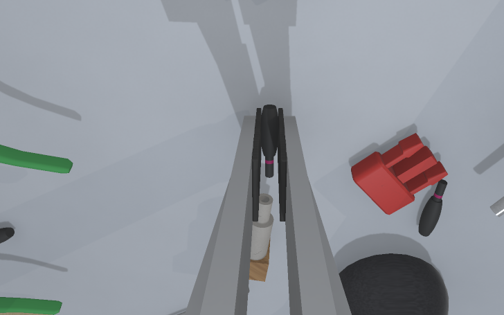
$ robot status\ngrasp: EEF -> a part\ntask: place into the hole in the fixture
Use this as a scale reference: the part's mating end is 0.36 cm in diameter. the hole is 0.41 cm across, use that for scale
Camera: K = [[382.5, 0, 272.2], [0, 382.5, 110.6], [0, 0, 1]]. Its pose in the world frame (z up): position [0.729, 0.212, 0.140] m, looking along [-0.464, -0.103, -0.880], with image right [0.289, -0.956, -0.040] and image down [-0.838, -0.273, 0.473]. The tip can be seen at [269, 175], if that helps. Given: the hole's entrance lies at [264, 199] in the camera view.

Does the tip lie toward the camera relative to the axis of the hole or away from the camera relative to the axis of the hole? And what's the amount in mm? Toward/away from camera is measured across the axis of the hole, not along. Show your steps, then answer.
Tip at [269, 175], hole at [264, 199]
Gap along the axis ≈ 9.6 mm
Pushed straight in, it lands at [265, 193]
Its miss has a component of 5.9 px away from the camera
Scale that way ≈ 1.57 px/mm
Offset = 5.9 / 1.57 = 3.8 mm
Answer: 3.8 mm away
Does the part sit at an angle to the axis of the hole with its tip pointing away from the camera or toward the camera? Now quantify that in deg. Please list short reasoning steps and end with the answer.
If it were straight, the part would be seen about 52° from end-on
It's seen about 59° from end-on
Its rear end leans 59 - 52 = 7° away from the camera, so its tip points toward the camera
Answer: 7° toward
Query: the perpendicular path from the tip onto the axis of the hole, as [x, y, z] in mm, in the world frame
[0.0, 0.3, 3.8]
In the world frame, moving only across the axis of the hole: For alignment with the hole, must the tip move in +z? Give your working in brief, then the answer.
Move right ≈ -0.1 mm, along [0.14, -0.99, 0.07]
Move away from the camera ≈ -3.8 mm, along [0.01, -0.07, -1.00]
z: -0.1 × 0.07 + -3.8 × -1.0 = 3.8 mm
Answer: Yes
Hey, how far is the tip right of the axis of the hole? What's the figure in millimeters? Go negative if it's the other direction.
0.1
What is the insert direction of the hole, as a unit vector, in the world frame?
[-0.99, -0.14, 0.00]
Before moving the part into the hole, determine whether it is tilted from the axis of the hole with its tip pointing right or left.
Right
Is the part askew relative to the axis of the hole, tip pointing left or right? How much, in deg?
9° right
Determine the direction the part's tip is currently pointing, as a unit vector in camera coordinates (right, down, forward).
[-0.01, 0.93, 0.37]
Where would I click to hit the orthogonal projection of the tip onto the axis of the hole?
[268, 181]
